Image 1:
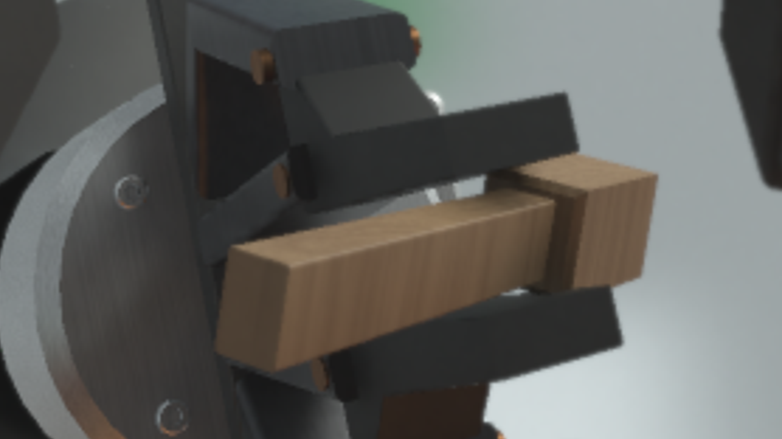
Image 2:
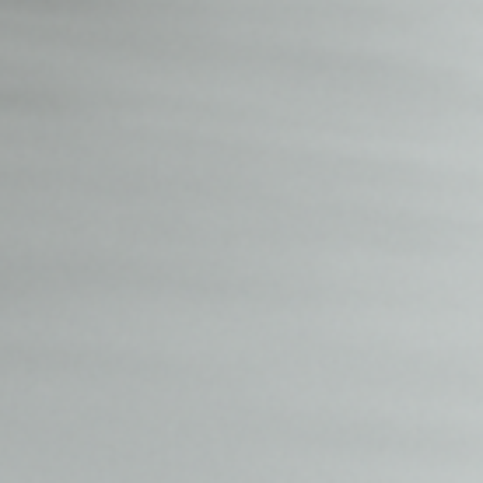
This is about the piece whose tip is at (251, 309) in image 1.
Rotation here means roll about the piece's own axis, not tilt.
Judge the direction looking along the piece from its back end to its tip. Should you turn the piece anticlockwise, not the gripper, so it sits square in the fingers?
no
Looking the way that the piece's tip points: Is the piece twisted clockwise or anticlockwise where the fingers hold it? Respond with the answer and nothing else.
anticlockwise
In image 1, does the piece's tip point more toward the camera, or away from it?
toward
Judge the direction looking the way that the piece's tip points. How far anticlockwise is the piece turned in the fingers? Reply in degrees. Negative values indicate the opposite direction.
24
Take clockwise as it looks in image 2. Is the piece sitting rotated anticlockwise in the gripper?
yes
